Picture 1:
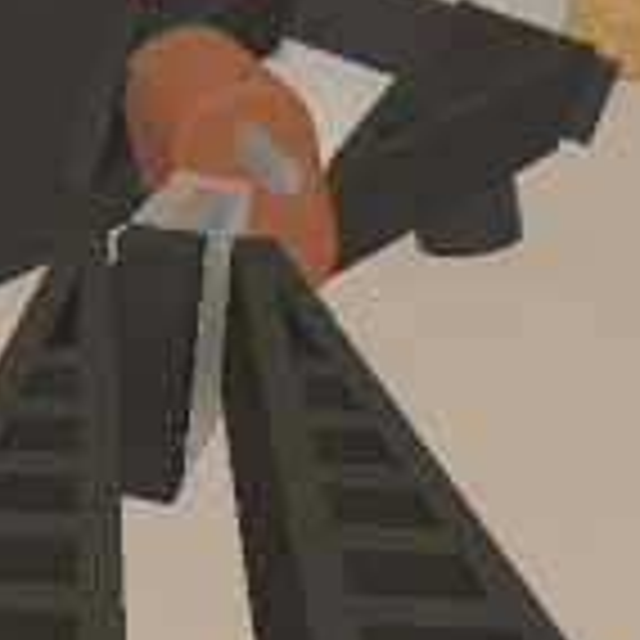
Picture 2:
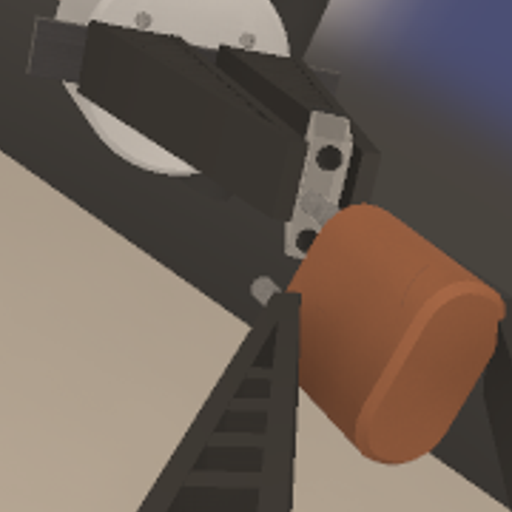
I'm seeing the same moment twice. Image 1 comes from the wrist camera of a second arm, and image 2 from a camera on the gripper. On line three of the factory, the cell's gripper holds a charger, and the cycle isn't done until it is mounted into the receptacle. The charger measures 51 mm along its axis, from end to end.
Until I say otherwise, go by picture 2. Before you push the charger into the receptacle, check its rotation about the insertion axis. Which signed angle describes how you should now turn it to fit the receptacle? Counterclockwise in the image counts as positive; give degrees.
+18°
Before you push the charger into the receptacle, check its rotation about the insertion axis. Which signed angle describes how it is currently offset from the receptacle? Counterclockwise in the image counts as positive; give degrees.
-18°
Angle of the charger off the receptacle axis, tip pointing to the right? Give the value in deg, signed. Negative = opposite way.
-28
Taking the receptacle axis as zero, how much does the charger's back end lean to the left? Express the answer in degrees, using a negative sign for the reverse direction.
-28
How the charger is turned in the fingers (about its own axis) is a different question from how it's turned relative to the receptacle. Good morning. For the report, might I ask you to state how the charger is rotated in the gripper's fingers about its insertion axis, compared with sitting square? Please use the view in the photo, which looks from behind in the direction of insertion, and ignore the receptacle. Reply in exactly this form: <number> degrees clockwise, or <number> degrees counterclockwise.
32 degrees clockwise
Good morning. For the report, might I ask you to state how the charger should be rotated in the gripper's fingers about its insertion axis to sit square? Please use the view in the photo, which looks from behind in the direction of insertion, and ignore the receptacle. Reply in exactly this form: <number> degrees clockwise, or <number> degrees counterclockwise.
32 degrees counterclockwise
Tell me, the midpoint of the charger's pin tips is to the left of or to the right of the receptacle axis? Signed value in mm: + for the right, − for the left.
-7.3
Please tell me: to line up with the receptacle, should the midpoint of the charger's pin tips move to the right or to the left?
right
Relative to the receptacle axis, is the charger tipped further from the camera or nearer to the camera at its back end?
further
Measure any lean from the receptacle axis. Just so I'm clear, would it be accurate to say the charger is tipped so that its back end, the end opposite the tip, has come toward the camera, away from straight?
No
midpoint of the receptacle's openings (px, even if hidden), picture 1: (200, 295)
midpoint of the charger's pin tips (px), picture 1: (303, 252)
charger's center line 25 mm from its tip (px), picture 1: (244, 187)
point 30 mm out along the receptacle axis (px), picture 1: (255, 218)
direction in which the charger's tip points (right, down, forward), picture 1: [0.19, 0.30, -0.93]
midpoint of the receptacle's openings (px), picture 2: (318, 200)
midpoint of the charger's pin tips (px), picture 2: (283, 242)
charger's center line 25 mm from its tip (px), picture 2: (351, 303)
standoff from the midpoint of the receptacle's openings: 24.1 mm
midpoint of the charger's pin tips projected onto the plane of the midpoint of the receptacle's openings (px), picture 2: (283, 199)
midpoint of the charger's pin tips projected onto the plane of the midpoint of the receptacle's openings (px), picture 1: (263, 317)
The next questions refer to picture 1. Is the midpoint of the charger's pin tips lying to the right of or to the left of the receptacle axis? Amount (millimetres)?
7.1 mm right
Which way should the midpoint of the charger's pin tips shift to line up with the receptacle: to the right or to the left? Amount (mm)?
7.1 mm left
